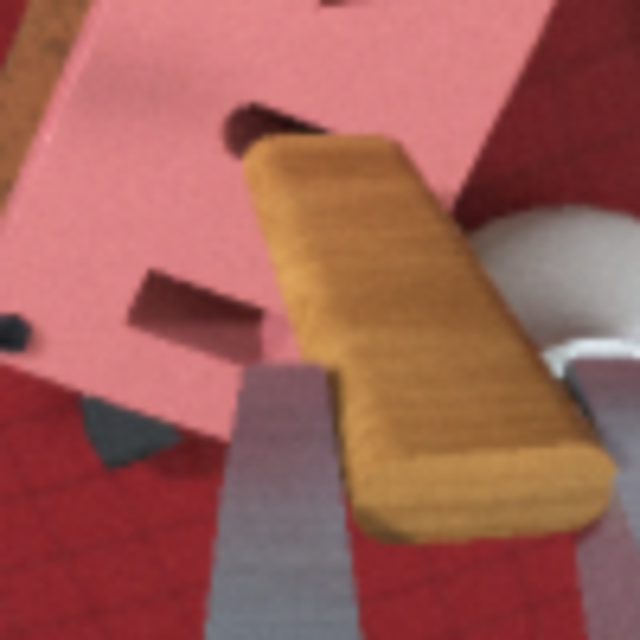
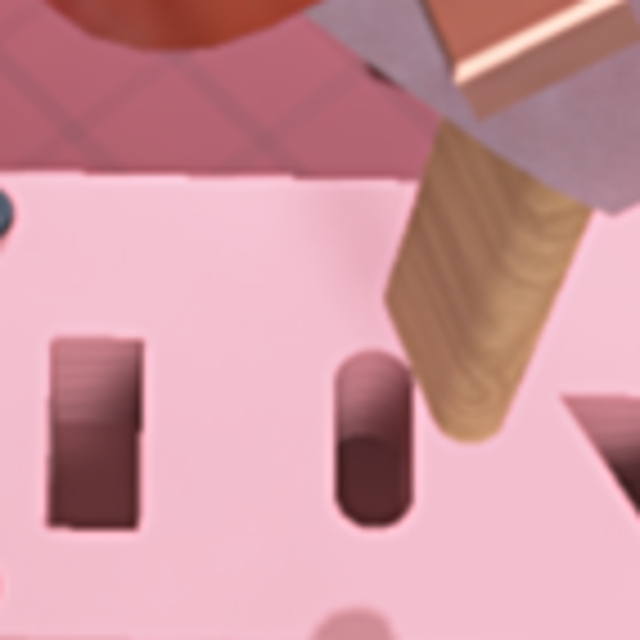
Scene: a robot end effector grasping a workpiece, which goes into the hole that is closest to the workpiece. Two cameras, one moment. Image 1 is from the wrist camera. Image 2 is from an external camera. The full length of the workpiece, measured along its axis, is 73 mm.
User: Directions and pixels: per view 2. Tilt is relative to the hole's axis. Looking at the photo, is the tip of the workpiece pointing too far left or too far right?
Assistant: It's pointing too far left.

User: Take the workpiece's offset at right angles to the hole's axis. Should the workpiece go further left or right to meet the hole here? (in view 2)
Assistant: left

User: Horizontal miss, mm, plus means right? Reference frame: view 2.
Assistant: 5.6 mm

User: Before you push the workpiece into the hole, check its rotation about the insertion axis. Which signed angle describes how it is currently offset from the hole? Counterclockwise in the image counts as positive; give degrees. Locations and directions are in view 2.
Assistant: +21°

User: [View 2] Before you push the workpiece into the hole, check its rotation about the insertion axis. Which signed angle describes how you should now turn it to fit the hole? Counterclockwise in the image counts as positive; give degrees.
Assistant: -21°

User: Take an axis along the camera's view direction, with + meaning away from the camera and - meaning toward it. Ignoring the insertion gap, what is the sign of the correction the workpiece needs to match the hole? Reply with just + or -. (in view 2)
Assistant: -
